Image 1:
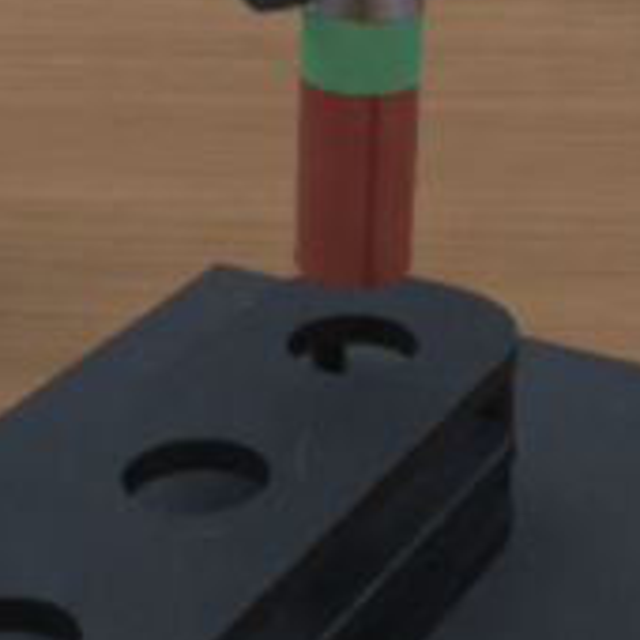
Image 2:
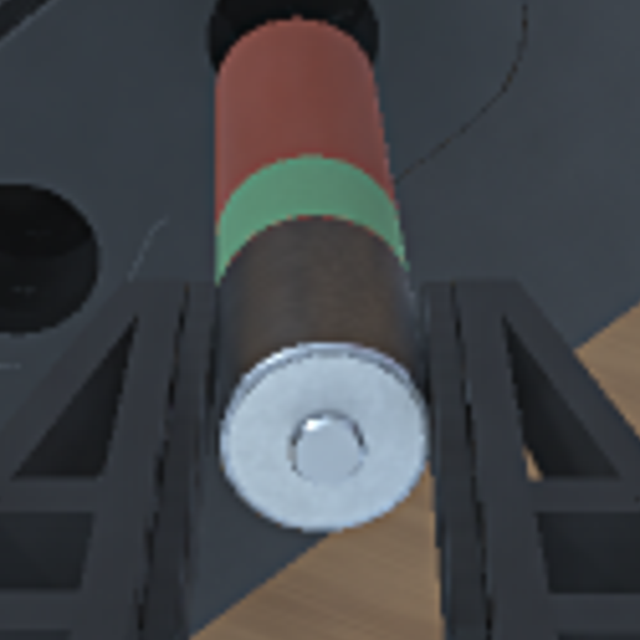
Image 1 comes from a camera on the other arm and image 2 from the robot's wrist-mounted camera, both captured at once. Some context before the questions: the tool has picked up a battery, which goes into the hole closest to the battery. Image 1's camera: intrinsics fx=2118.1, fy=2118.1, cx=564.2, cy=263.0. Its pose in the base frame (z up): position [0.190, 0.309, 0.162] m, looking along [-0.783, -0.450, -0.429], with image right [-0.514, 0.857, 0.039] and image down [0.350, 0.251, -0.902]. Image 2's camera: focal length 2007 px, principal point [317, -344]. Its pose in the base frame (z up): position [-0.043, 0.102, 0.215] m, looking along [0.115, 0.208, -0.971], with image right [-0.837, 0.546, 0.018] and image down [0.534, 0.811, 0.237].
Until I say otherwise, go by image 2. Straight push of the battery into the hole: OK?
Yes. It's lined up and straight, so push it straight in.
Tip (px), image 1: [352, 264]
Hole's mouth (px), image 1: [352, 343]
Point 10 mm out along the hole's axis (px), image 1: [352, 271]
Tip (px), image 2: [295, 90]
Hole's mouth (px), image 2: [293, 39]
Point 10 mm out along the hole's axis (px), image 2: [293, 86]
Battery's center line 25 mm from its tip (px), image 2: [308, 238]
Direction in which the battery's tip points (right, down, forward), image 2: [-0.05, -0.25, 0.97]
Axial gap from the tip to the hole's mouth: 10.9 mm
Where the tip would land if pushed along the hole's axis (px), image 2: [294, 39]
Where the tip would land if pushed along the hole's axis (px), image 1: [353, 343]
